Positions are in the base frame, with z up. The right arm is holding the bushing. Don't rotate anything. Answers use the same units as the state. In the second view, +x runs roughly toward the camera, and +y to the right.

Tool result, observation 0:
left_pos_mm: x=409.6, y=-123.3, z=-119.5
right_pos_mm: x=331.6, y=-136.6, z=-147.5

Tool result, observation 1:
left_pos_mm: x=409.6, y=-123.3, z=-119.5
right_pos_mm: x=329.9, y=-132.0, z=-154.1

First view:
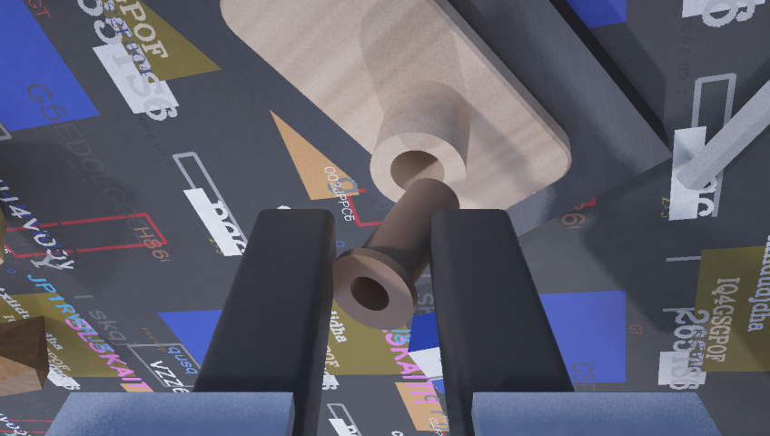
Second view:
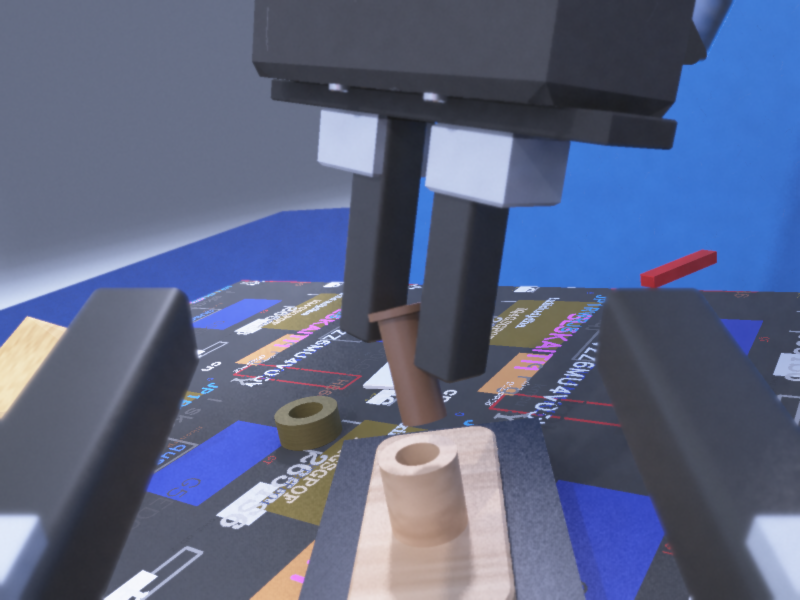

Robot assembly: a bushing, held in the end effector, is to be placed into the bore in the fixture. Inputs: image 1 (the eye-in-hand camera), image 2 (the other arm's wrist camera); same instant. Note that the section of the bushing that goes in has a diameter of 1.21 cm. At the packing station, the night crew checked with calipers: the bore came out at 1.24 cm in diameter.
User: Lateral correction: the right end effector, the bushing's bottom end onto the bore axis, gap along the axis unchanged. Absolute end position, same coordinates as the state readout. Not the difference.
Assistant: x=327.4, y=-136.0, z=-154.1
